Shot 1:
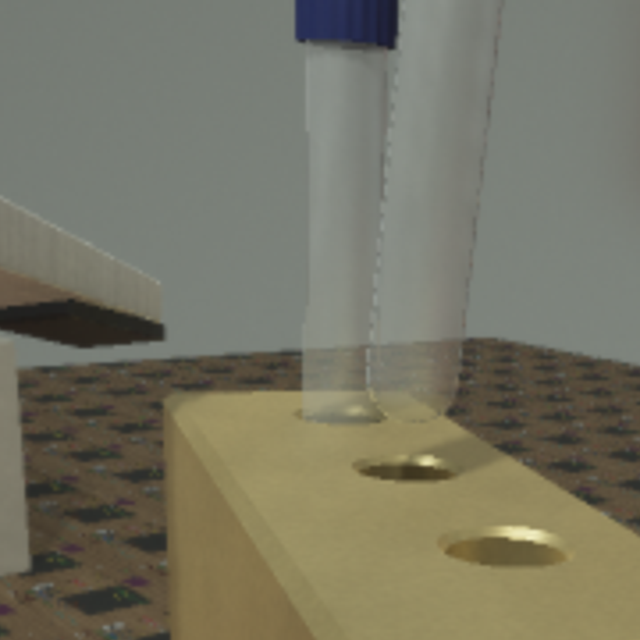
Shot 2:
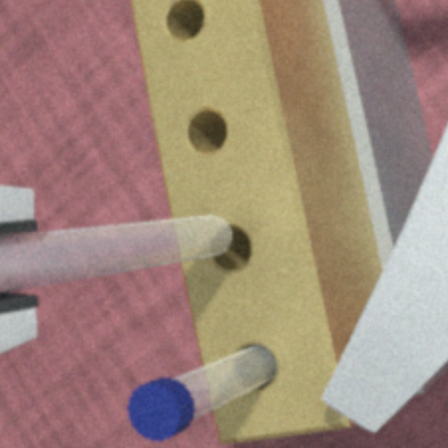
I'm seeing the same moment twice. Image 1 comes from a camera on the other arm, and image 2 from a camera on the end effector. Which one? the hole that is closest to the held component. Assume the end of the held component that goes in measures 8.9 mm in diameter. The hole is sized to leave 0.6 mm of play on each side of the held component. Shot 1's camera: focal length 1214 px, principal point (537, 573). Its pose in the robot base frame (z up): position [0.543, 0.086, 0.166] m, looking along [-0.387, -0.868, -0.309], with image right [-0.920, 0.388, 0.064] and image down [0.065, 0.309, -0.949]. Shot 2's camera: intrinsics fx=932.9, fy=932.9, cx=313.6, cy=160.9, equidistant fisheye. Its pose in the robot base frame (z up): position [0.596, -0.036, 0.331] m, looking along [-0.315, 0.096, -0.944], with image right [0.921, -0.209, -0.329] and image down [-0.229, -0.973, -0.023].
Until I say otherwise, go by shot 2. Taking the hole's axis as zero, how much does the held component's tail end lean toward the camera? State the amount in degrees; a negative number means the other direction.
-4.5

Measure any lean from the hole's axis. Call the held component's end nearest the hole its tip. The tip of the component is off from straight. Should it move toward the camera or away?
away

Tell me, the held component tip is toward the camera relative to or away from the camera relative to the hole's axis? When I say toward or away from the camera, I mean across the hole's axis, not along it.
toward

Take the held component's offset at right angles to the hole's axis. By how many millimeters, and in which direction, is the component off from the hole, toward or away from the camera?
1 mm toward the camera

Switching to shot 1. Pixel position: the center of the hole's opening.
(408, 468)

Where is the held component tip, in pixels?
(407, 422)

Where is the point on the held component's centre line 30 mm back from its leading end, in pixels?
(442, 100)

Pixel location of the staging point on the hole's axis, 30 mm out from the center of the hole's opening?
(417, 160)

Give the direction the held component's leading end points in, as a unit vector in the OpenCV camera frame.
[-0.14, 0.95, 0.27]

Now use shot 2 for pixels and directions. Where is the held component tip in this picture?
(221, 234)

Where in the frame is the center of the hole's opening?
(229, 248)

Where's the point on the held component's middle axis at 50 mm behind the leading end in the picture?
(84, 253)

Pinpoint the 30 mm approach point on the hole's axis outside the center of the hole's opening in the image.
(168, 258)

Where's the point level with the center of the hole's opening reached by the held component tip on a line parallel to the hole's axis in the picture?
(231, 233)

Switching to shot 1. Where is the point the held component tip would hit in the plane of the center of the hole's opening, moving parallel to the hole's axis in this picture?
(406, 476)

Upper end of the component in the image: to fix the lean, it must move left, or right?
left

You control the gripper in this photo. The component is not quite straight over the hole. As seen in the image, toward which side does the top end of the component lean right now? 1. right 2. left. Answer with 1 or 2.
1
